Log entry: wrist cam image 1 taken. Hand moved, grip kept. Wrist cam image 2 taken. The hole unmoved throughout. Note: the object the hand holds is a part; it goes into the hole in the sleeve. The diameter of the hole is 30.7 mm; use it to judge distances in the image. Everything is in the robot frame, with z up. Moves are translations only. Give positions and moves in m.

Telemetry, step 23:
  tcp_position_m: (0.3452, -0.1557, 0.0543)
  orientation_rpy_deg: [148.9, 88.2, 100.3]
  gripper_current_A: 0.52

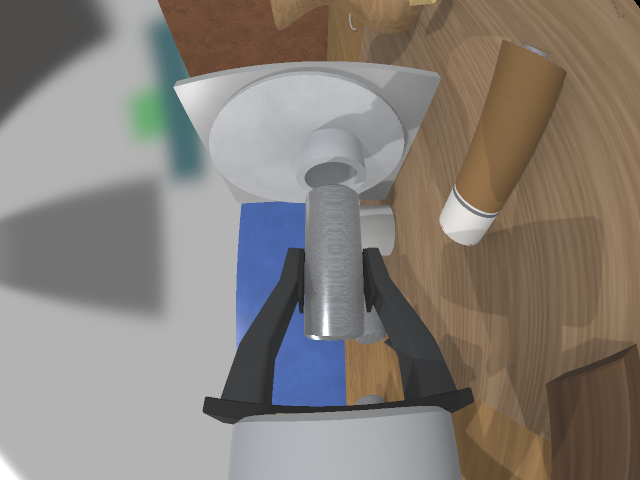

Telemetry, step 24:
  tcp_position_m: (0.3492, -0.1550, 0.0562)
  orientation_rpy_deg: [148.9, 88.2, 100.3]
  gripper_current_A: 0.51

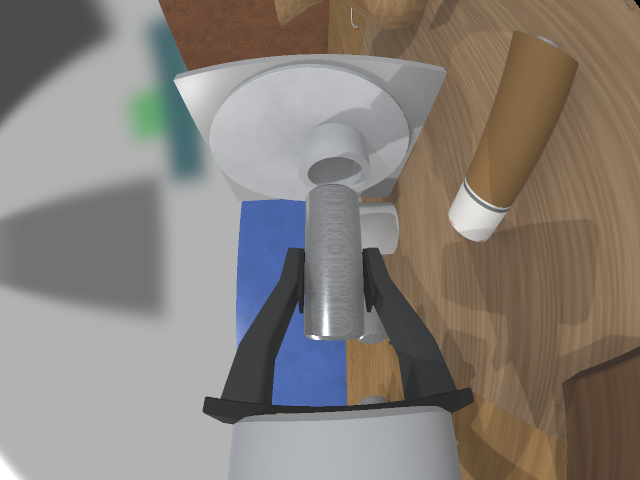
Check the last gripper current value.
0.51 A
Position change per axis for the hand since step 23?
(0.0040, 0.0007, 0.0019)
